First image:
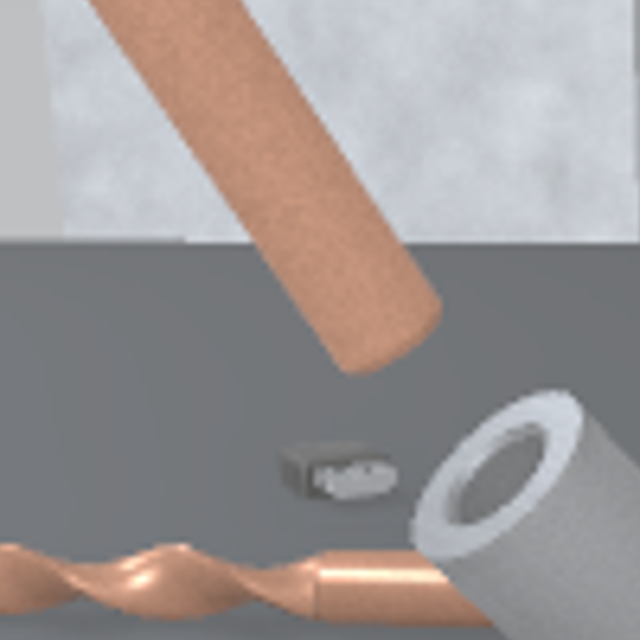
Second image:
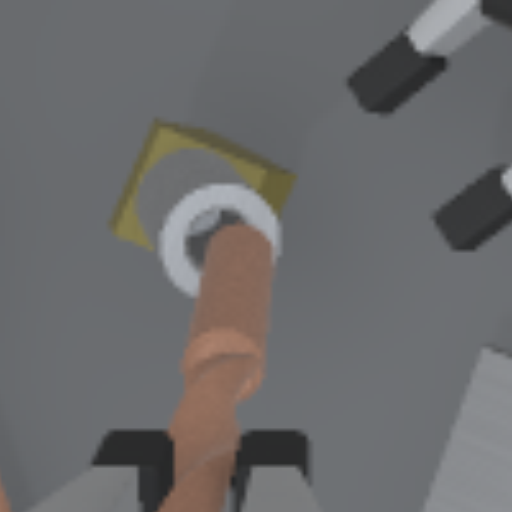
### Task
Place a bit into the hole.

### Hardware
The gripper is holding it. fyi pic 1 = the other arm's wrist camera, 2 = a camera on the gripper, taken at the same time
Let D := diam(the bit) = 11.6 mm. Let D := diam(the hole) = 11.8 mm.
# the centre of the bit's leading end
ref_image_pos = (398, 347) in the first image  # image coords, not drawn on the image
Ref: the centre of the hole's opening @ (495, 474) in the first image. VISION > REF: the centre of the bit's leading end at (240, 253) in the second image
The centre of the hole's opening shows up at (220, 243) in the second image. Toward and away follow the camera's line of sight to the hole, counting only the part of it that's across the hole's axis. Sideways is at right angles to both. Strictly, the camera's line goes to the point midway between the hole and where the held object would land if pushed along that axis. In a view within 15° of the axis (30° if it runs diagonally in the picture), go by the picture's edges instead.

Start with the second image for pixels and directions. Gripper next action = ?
Swing the bit's rear end 15° right and 3° up in the image, pivoting on its leading end. Move the bit 3.2 mm down in the image. Then slide it straight in.
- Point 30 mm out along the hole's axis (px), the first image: (292, 269)
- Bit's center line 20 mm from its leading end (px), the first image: (279, 169)
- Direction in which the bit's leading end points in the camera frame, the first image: [0.52, 0.79, 0.32]
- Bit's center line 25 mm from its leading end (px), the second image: (232, 306)
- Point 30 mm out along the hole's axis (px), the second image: (257, 292)
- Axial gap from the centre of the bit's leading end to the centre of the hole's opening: 18.0 mm
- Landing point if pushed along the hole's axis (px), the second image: (219, 226)
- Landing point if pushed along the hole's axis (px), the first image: (516, 467)

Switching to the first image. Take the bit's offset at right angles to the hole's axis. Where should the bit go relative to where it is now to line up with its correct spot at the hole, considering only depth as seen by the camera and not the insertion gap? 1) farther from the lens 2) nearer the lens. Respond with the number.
1
